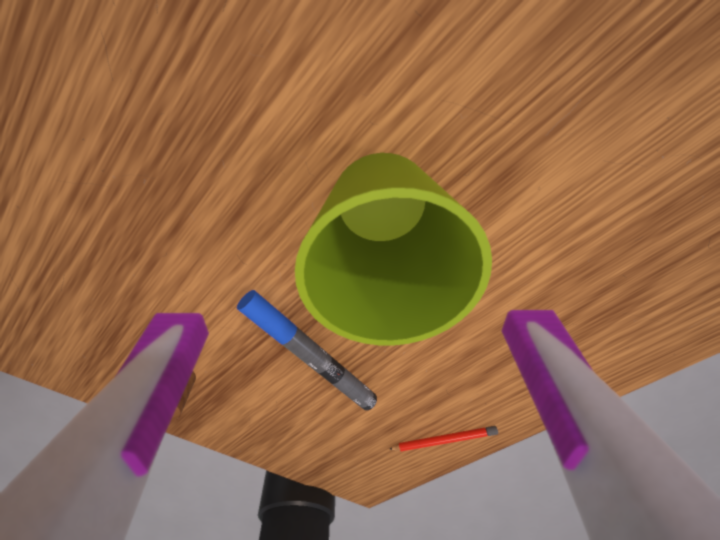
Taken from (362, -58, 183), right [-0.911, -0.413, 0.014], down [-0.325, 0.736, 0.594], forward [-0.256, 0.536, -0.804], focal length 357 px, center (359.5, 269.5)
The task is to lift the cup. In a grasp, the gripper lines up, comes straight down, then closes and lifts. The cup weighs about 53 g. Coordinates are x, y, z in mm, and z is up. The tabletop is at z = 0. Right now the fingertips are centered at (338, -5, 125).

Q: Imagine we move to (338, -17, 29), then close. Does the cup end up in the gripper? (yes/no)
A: no

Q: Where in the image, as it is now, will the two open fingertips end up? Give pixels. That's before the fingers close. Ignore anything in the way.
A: (287, 143) and (447, 143)

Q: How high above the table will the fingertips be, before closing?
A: 29 mm
